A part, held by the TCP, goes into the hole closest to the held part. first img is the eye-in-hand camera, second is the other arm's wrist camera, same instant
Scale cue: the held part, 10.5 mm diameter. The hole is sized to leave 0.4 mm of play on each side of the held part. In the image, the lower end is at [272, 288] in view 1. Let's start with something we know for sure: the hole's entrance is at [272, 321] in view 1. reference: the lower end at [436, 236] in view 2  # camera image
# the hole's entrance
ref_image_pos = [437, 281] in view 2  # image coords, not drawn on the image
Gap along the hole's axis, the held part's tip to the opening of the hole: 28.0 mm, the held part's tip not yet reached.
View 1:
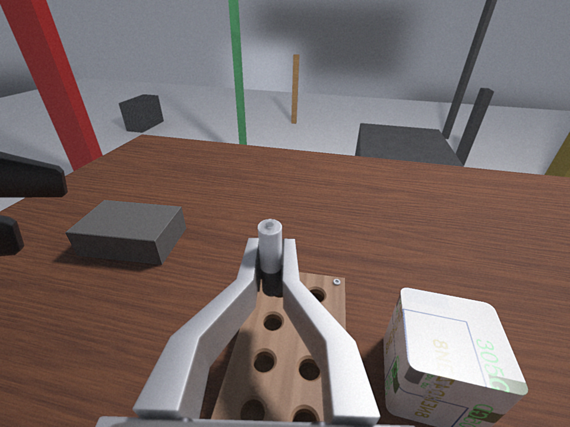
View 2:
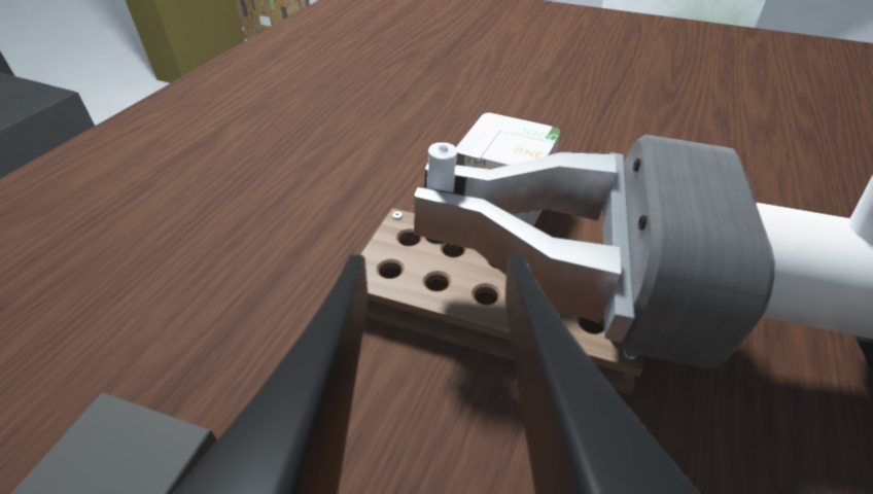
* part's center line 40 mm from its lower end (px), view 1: [270, 233]
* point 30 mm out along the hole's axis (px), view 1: [272, 286]
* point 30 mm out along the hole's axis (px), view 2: [436, 232]
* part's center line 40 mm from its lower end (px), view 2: [442, 159]
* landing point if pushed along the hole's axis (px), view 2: [437, 281]
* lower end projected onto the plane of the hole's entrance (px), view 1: [272, 321]

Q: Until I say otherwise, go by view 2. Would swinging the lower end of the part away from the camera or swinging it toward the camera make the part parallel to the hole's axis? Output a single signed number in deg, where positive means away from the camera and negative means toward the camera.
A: -1

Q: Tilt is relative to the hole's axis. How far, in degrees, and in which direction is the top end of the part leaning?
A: 3° to the right

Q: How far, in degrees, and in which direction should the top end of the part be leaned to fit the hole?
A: 3° to the left
